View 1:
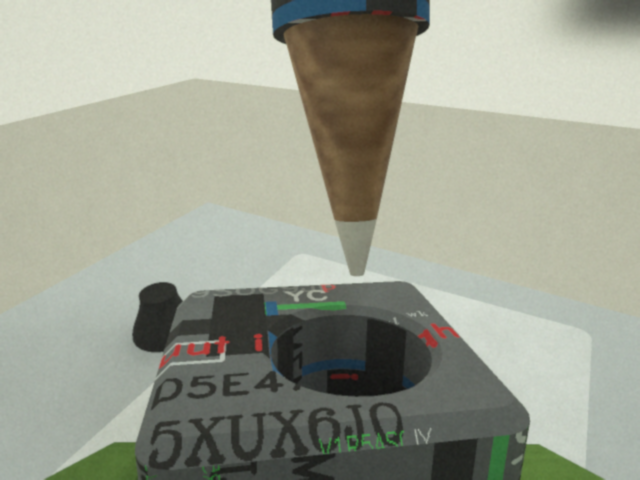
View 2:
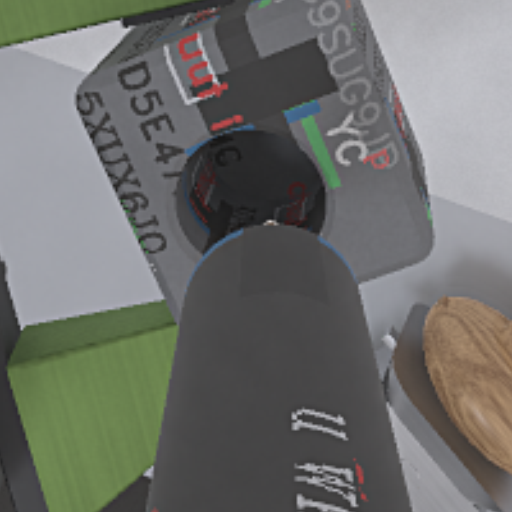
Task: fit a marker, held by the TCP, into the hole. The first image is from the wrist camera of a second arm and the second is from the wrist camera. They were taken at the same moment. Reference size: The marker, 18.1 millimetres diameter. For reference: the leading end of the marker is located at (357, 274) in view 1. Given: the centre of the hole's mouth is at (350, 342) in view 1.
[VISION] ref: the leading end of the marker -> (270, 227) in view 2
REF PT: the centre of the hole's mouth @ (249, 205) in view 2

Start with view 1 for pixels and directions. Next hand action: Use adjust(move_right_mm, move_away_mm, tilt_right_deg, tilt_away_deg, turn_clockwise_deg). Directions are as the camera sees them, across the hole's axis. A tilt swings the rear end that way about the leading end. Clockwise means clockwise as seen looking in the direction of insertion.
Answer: adjust(-0.5, -3.3, 4, -6, 0)
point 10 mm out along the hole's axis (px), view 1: (353, 268)
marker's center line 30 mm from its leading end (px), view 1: (350, 25)
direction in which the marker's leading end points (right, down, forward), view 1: [0.04, 0.98, 0.19]
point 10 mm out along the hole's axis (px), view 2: (242, 233)
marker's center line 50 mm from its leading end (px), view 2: (275, 396)
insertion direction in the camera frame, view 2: [0.05, -0.26, 0.96]
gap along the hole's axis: 8 mm
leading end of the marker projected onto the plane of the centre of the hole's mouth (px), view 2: (274, 205)
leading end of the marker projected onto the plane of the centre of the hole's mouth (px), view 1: (354, 330)

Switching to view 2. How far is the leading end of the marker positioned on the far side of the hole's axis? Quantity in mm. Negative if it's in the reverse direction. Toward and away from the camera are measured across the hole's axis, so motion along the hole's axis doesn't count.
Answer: -1
